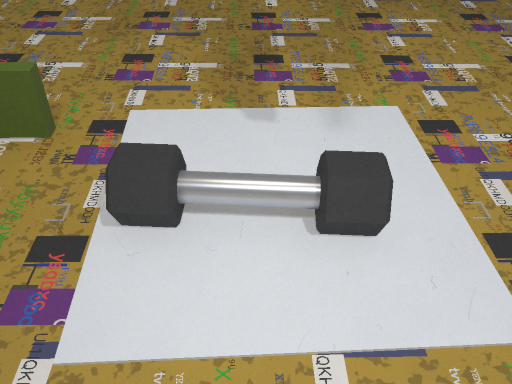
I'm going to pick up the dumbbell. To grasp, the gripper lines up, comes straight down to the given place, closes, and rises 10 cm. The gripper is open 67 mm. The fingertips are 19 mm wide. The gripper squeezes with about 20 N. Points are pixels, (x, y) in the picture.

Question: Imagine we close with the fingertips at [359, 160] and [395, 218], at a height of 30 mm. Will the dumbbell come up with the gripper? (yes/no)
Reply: no
